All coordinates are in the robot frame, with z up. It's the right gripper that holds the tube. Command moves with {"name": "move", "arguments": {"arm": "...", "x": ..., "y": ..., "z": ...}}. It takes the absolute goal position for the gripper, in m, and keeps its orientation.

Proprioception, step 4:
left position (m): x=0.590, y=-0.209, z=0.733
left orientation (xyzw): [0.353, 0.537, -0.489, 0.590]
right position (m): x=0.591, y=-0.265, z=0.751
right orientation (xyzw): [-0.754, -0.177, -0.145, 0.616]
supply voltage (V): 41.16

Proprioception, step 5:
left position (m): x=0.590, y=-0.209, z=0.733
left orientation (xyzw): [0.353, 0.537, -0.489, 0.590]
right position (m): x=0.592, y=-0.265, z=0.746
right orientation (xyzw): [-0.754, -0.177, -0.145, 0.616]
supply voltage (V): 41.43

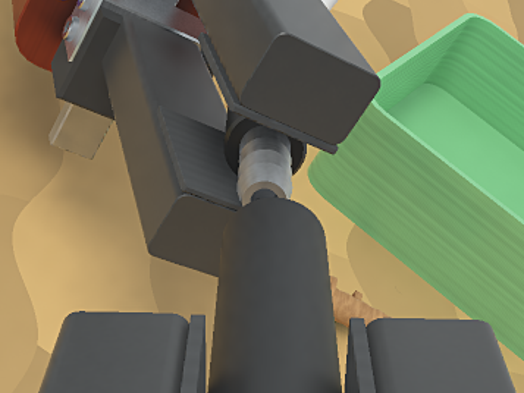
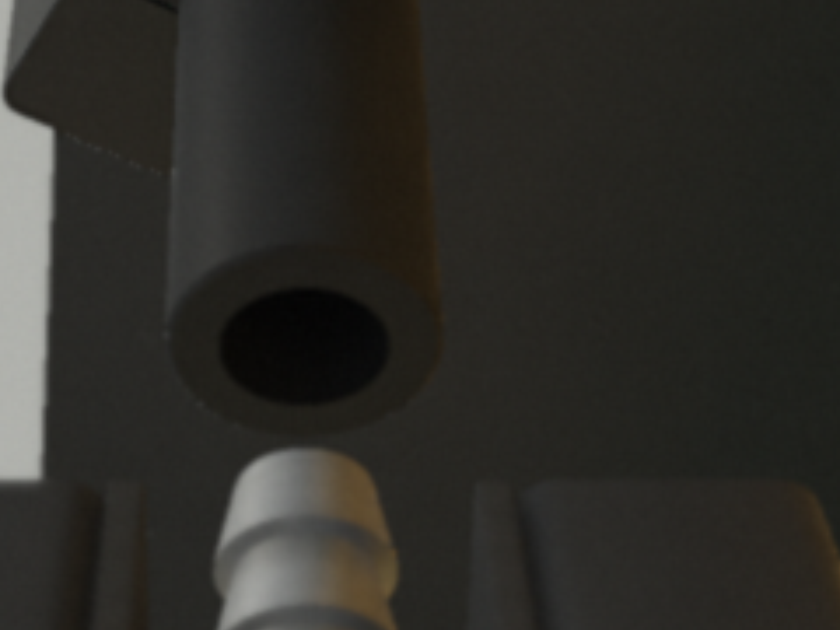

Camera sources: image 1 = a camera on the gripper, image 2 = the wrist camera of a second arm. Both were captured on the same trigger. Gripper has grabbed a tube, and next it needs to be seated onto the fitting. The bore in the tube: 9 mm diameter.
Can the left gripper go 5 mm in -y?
{"name": "move", "arguments": {"arm": "left", "x": 0.590, "y": -0.214, "z": 0.733}}
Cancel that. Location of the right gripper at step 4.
x=0.591, y=-0.265, z=0.751
